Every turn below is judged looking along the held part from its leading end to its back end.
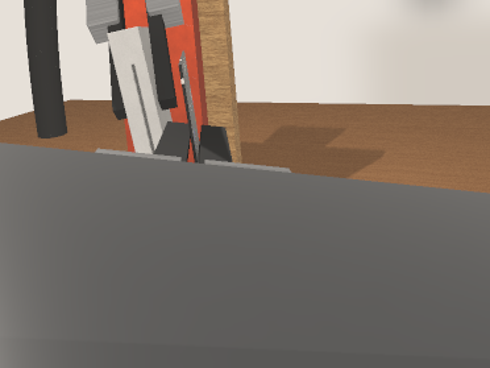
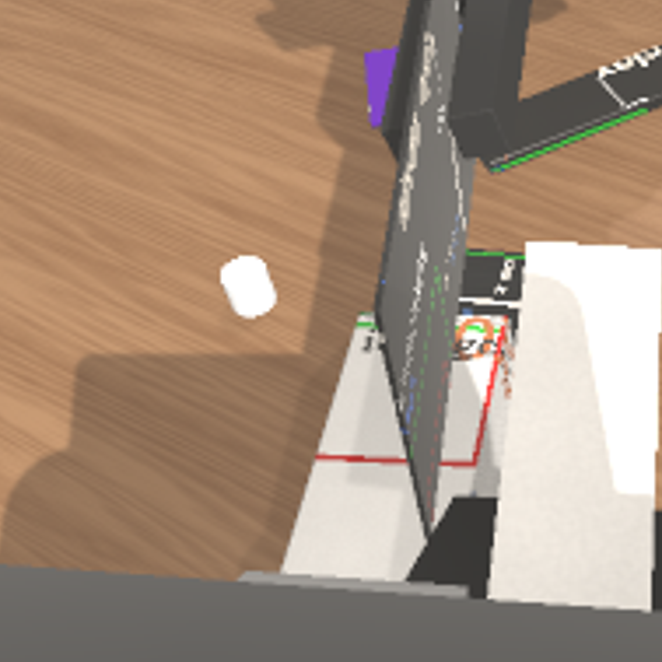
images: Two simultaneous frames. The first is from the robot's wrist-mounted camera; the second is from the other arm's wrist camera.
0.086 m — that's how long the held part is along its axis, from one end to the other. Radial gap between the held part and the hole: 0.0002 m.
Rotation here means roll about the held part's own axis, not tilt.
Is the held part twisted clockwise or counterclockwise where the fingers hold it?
Clockwise
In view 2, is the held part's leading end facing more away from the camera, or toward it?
Toward
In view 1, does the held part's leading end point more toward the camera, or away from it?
Away
